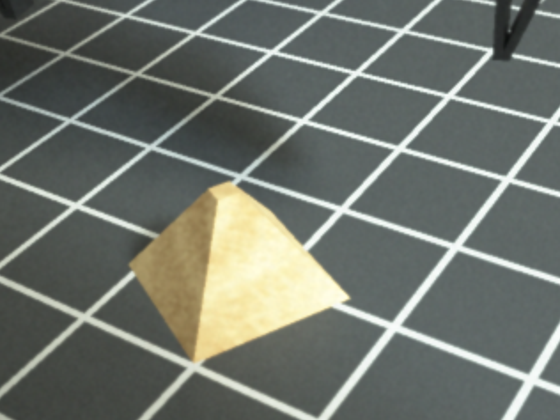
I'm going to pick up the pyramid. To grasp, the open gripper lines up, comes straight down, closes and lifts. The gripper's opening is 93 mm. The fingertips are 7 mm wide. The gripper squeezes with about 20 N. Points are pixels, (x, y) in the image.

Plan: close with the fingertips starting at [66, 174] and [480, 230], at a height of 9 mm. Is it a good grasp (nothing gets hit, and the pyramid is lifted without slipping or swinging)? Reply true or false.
false
